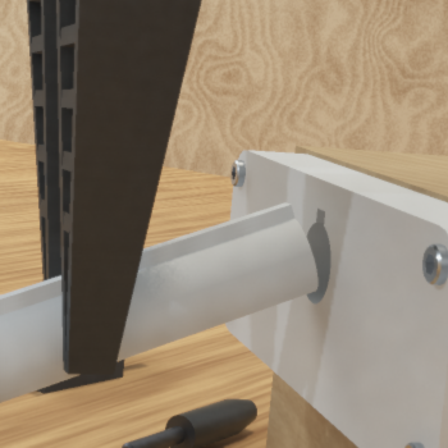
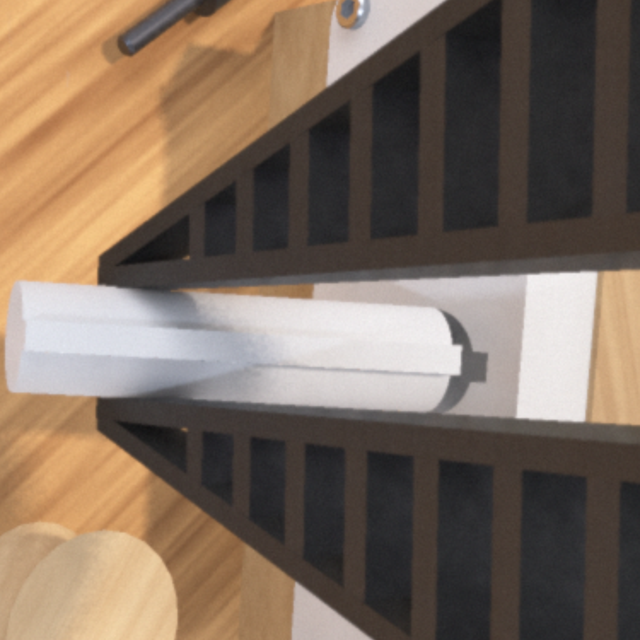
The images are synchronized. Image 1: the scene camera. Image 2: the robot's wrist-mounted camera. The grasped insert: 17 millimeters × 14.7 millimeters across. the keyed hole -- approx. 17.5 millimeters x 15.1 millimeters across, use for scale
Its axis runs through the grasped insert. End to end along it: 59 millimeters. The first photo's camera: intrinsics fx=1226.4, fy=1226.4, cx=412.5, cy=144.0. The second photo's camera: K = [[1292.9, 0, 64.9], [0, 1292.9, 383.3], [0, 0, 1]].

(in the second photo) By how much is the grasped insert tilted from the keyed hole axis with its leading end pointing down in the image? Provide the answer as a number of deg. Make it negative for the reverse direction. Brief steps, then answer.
Leading end at (426, 359)
50 mm back along its center line: (78, 339)
If it were straight, that would be at (132, 359)
The difference has a component of 21.0 px up in the image
At about 7.91 px/mm, that's 21.0 / 7.91 = 2.7 mm
Its back end leans asin(2.7 / 50) = 3° that way, so its leading end points down in the image
Answer: 3
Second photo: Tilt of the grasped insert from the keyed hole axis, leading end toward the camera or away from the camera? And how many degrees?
Toward, 20°
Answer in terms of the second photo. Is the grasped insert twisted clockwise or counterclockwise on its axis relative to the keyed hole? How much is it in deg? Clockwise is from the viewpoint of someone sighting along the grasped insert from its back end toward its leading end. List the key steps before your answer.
Across its leading end, its midline runs from (423, 411) to (429, 307)
Matched to the keyed hole, that would run from (422, 411) to (431, 307)
So it's rolled about 4° counterclockwise
Answer: Counterclockwise, 4°
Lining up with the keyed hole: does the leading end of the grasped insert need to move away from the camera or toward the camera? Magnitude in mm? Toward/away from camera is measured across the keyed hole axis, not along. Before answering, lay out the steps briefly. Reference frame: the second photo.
The second photo: leading end at (426, 359), keyed hole at (431, 361)
The first photo: leading end at (302, 253), keyed hole at (316, 262)
Let g be the gap along the axis, d the offset away from the second photo's camera, and s the offset downward in the second photo
s ≈ -0.3 mm
In the second photo it looks 0.7 mm out along the axis: 0.68 g + 0.74 d = 0.7
In the first photo it looks -1.6 mm across the axis (down is positive): 1.0 d + 0.1 s = -1.6
Solving: g = 2.7 mm, d = -1.6 mm
Answer: Away, 1.6 mm
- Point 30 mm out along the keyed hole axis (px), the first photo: (154, 258)
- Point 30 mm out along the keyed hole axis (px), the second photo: (269, 362)
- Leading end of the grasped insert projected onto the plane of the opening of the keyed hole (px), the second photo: (440, 359)
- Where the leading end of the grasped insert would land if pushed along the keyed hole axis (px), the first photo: (316, 253)
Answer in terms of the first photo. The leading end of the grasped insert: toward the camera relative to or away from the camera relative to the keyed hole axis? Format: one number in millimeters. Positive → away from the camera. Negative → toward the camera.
0.2
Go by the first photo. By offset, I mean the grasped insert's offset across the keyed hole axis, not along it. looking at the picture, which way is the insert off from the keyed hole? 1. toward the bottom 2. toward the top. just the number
2
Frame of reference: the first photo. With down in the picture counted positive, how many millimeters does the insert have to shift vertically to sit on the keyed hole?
1.6 mm
